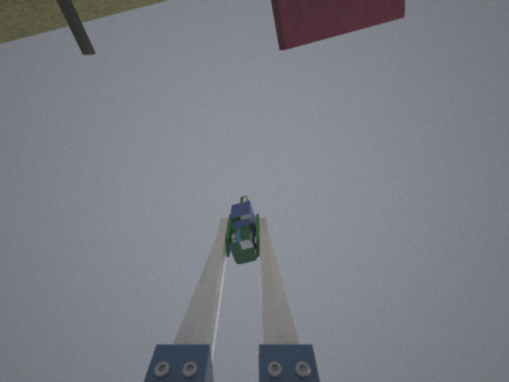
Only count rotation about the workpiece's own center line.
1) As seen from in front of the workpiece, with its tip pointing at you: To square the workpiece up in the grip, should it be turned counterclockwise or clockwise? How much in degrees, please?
Counterclockwise, 16 deg
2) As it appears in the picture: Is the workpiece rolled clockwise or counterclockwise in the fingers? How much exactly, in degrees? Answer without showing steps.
Counterclockwise, 16 deg
